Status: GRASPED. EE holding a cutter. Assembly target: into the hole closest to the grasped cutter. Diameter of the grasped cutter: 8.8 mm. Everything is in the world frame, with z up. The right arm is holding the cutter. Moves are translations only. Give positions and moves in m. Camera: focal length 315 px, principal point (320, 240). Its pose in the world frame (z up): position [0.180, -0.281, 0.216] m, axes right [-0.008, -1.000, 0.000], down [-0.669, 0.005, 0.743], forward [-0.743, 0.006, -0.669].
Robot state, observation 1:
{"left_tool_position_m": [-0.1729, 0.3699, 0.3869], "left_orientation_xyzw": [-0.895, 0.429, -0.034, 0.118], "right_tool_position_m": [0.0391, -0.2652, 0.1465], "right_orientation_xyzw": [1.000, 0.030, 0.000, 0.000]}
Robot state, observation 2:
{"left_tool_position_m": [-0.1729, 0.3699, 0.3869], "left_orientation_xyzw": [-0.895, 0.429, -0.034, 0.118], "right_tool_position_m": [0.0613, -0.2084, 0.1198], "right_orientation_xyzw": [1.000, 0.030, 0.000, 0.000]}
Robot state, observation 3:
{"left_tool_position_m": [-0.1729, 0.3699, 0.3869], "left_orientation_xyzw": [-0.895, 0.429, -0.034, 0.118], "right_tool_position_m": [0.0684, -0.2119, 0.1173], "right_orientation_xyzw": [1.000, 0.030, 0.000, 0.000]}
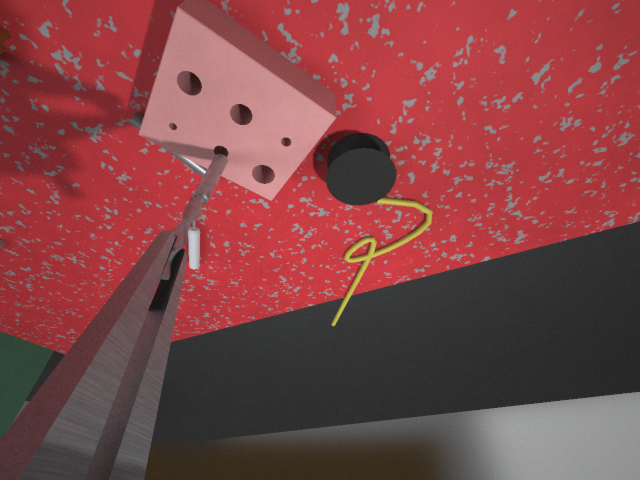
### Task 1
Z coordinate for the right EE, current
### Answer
0.1173
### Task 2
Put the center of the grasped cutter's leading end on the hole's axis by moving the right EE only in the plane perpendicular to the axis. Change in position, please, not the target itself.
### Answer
[0.0034, 0.0001, 0.0000]
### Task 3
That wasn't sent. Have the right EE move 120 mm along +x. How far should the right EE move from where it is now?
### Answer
[0.1200, 0.0000, 0.0000]
